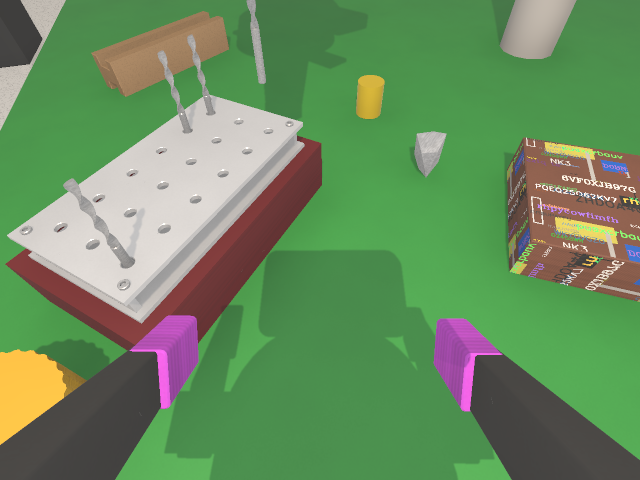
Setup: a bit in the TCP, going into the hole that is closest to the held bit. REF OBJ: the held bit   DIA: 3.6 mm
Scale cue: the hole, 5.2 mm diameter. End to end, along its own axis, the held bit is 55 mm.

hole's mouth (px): (268, 130)
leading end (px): (262, 82)
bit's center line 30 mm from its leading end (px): (252, 13)
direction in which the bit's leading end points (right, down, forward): [0.01, 0.63, 0.78]
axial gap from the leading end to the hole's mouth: 26.8 mm
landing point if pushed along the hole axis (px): (269, 130)
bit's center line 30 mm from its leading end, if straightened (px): (252, 13)
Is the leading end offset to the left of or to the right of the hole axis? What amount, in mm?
right, 0.5 mm
